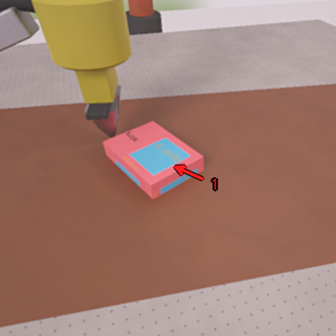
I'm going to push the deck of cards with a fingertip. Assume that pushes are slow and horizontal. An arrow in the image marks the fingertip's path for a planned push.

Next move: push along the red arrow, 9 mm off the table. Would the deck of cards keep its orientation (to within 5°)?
Yes.

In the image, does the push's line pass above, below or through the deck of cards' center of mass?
Through it

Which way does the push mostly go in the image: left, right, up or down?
left

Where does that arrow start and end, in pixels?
From [201, 178] to [175, 167]
